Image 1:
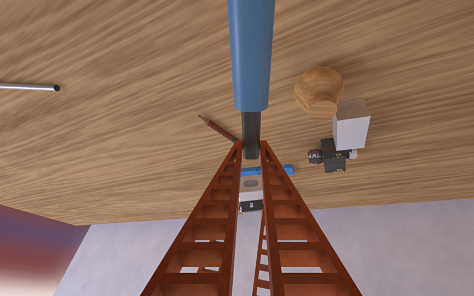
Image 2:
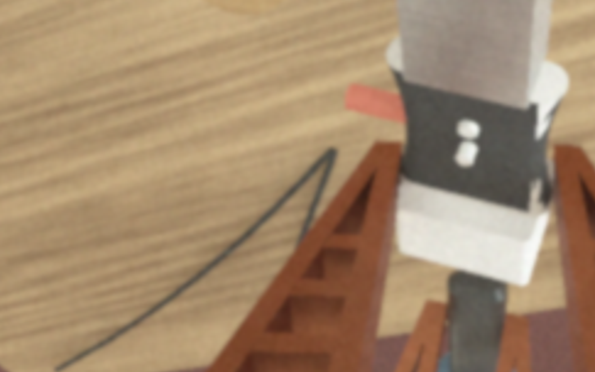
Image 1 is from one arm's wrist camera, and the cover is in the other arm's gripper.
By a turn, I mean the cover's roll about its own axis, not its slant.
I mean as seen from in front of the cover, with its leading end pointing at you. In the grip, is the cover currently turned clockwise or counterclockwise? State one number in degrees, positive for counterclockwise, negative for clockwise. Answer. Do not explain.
16

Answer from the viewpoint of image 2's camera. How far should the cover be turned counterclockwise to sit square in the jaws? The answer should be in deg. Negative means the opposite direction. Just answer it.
16

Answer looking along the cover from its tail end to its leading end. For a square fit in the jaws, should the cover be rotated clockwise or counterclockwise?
Counterclockwise

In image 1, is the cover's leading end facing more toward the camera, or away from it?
Toward

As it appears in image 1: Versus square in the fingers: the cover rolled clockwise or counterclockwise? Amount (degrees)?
16° counterclockwise
